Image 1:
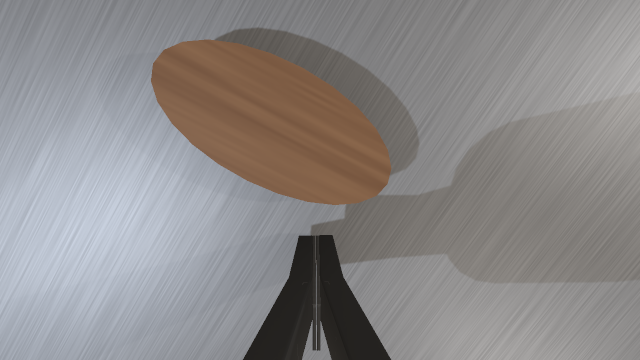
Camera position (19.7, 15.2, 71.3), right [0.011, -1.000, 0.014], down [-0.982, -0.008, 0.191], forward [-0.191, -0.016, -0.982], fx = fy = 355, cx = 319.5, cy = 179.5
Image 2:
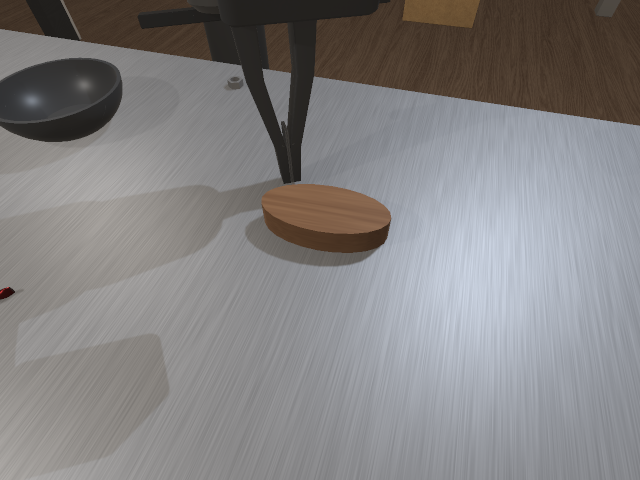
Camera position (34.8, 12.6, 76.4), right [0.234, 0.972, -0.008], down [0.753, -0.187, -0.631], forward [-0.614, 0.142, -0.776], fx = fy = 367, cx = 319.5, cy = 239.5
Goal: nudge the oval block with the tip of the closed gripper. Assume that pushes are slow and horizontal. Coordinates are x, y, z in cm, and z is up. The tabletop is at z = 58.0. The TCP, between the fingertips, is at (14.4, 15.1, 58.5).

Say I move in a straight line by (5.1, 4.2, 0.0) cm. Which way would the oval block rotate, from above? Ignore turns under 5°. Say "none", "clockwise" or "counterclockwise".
clockwise
